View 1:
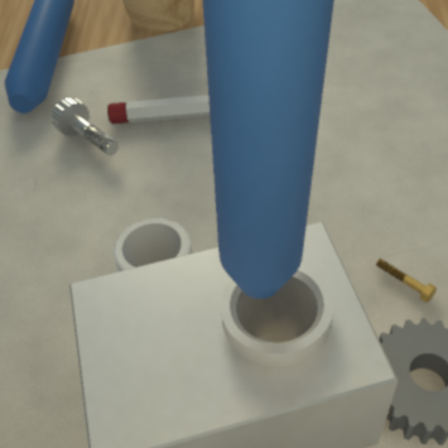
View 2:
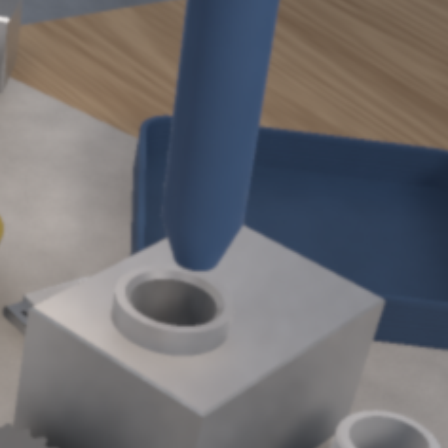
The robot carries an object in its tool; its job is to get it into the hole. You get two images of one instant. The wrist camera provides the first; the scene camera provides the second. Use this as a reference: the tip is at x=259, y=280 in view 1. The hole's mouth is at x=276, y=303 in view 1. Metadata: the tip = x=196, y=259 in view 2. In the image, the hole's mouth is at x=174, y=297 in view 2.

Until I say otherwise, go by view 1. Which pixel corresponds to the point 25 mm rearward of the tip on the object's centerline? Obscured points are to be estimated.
x=261, y=226
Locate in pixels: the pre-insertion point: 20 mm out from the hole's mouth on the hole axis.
x=275, y=263
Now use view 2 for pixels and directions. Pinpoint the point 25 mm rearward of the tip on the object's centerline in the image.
x=207, y=180
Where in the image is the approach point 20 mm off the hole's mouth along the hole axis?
x=187, y=237
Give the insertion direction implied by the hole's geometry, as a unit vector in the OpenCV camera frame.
[-0.08, 0.76, 0.64]
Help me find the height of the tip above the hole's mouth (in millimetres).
12 mm
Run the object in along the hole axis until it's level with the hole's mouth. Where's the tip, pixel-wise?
x=188, y=294
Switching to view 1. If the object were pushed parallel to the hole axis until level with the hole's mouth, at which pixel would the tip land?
x=261, y=302
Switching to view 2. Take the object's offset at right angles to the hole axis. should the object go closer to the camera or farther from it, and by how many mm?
closer to the camera, 3 mm
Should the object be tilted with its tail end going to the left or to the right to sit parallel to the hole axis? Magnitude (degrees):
Right, 4 degrees
